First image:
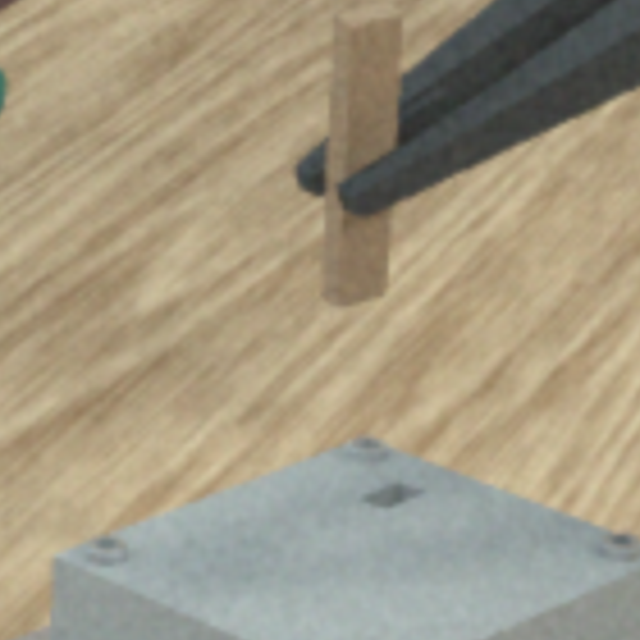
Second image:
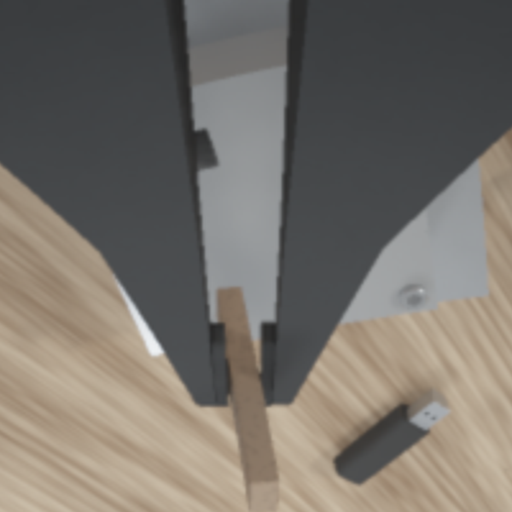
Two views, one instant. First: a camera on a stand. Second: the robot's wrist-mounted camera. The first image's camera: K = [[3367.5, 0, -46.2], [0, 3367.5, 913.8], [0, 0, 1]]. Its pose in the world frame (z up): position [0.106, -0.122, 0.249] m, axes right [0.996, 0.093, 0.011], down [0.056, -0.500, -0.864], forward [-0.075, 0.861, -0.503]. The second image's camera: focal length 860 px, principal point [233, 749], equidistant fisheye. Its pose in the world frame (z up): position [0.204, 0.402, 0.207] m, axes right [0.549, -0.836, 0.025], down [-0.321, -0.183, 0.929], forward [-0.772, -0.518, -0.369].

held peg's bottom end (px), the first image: [353, 297]
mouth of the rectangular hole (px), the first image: [392, 495]
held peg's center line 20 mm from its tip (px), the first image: [360, 168]
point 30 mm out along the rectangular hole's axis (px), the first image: [407, 307]
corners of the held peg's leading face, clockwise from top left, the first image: [320, 298], [369, 283], [387, 295], [337, 311]
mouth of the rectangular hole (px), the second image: [200, 150]
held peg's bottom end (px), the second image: [228, 303]
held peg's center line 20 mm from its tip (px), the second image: [244, 385]
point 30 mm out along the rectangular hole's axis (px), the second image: [199, 229]
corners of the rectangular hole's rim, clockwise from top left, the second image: [179, 134], [206, 127], [220, 166], [193, 172]
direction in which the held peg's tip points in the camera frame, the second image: [-0.13, -0.95, 0.27]
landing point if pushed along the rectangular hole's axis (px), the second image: [225, 202]
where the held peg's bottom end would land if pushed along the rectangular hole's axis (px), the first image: [337, 522]
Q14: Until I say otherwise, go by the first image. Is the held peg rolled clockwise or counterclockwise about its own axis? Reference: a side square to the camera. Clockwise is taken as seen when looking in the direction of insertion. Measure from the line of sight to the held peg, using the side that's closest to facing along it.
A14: counterclockwise
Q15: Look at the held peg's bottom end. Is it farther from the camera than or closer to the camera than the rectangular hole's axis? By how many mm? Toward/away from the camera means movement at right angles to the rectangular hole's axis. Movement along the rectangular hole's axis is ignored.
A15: 11.6 mm closer
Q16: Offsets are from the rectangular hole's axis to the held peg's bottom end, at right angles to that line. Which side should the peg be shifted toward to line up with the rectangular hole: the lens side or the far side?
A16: the far side
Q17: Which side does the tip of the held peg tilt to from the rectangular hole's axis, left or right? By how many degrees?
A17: 1° right
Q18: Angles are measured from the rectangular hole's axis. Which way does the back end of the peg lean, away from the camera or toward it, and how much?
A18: Toward the camera, 8 degrees.
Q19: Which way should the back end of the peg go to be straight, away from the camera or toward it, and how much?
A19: Away from the camera, 8 degrees.
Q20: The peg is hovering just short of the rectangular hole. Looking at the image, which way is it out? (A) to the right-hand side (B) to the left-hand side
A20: B
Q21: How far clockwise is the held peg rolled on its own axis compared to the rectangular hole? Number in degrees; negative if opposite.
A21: +14
